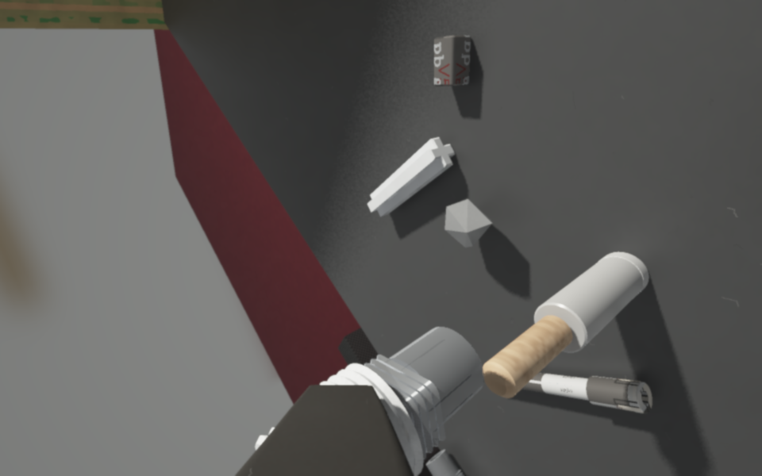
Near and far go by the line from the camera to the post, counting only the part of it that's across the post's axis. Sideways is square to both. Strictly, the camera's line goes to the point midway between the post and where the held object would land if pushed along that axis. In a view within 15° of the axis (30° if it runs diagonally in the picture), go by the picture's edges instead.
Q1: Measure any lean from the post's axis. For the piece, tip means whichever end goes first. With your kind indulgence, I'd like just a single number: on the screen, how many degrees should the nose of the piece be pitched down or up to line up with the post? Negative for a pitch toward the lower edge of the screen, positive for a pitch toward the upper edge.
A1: -2°

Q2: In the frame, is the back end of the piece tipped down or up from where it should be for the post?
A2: down

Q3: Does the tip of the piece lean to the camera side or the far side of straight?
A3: It leans to the far side, by 2°.

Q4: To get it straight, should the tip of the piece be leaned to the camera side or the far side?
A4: Lean it 2° to the camera side.

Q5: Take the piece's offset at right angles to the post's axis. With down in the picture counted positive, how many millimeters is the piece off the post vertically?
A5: -11.9 mm

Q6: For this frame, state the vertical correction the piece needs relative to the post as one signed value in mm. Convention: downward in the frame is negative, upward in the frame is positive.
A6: -11.9 mm
